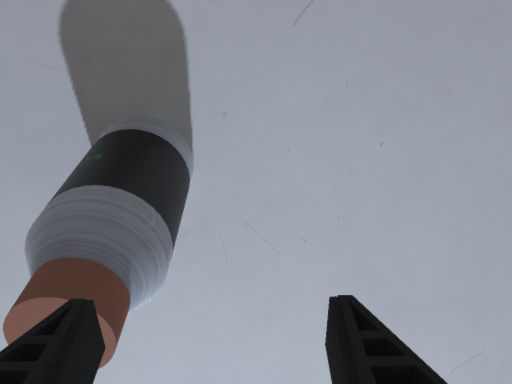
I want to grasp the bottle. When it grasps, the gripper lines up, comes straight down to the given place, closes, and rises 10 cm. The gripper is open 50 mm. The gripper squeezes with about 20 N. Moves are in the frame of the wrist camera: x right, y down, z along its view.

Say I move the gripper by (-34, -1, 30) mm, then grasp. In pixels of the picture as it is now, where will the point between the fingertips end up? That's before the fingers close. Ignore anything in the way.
(107, 288)

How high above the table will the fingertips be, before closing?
84 mm

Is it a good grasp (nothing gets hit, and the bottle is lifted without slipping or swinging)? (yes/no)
yes
